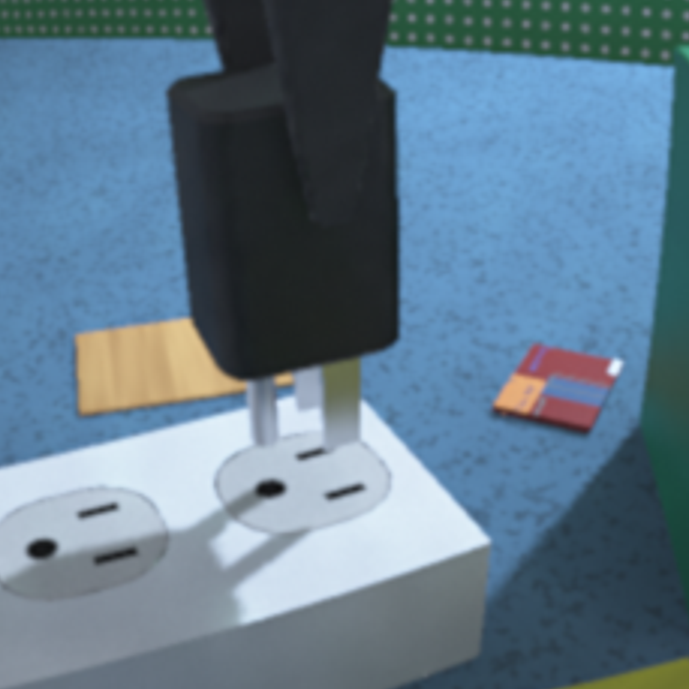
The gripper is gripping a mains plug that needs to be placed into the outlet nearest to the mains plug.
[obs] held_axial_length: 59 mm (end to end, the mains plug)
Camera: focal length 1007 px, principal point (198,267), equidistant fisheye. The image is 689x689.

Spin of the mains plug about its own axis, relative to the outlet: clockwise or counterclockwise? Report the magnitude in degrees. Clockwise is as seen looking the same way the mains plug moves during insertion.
3° clockwise

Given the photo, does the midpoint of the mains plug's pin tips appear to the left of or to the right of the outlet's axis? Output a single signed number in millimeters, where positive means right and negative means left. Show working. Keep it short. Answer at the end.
Tip at (298,432), outlet at (302,479)
Gap along the axis ≈ 10.3 mm
Pushed straight in, it lands at (301,482)
Its miss has a component of 1.2 px left
Scale that way ≈ 5.85 px/mm
Offset = 1.2 / 5.85 = 0.2 mm
So: -0.2

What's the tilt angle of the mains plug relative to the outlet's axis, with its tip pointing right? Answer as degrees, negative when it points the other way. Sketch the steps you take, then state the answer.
Tip at (298,432)
50 mm back along its center line: (281,142)
If it were straight, that would be at (281,142)
The difference has a component of 0.0 px right
At about 6.95 px/mm, that's 0.0 / 6.95 = 0.0 mm
Its back end leans asin(0.0 / 50) = 0° that way
So: 0

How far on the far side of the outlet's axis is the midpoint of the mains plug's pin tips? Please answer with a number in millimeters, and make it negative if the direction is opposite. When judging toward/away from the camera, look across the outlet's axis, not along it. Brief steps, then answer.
Tip at (298,432), outlet at (302,479)
Gap along the axis ≈ 10.3 mm
Pushed straight in, it lands at (301,482)
Its miss has a component of 2.8 px to the near side
Scale that way ≈ 3.49 px/mm
Offset = 2.8 / 3.49 = 0.8 mm
So: -0.8
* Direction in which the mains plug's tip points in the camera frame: [0.09, 0.91, 0.41]
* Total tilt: 0°
